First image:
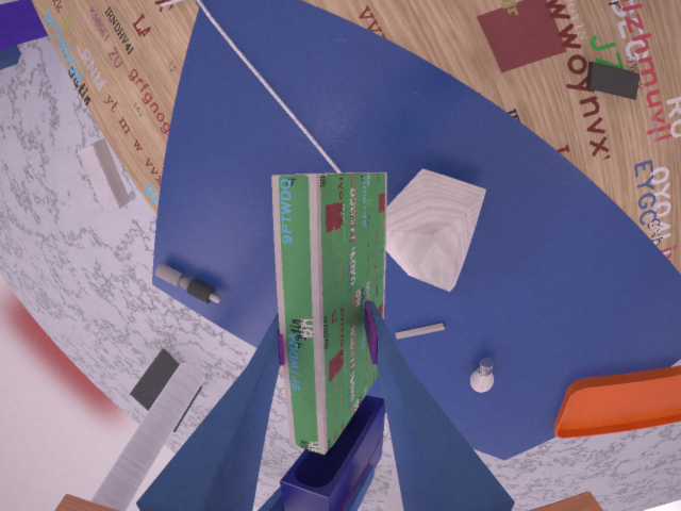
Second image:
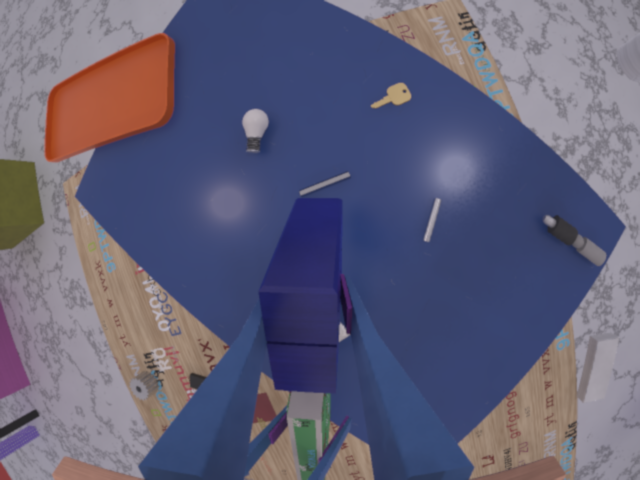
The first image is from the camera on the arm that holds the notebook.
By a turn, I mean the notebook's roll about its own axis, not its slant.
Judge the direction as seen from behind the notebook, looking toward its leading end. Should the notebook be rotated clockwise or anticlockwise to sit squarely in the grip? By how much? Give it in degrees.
anticlockwise, 25 degrees
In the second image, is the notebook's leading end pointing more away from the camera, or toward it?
toward
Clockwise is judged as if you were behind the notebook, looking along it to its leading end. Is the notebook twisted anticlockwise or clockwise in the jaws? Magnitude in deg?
clockwise, 25 degrees
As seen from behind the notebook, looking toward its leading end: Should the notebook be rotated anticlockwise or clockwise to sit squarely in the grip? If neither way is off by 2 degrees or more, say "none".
anticlockwise
